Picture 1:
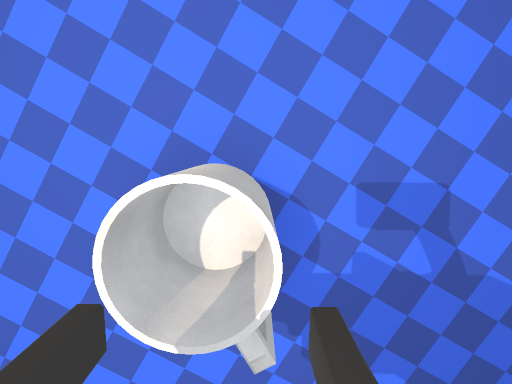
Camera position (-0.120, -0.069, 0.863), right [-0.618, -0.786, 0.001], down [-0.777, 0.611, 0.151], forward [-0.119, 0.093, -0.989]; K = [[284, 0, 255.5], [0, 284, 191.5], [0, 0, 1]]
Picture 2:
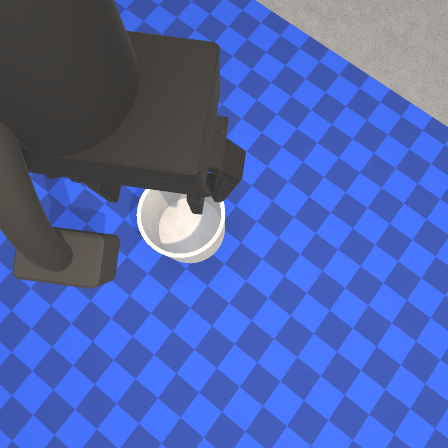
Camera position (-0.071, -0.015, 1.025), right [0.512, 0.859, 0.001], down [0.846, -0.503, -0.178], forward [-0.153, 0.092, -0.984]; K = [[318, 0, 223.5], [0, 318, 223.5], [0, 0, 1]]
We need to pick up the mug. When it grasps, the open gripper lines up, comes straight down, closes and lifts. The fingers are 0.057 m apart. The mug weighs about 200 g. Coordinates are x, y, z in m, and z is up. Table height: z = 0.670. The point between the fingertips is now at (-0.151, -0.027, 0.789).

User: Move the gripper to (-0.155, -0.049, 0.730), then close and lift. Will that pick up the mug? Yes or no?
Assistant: Yes

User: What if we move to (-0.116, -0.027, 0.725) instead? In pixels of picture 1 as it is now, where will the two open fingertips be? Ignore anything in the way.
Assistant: (125, 193) and (241, 195)

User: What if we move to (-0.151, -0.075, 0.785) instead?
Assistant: (239, 222) and (444, 225)

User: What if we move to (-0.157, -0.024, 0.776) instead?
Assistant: (130, 322) and (302, 324)
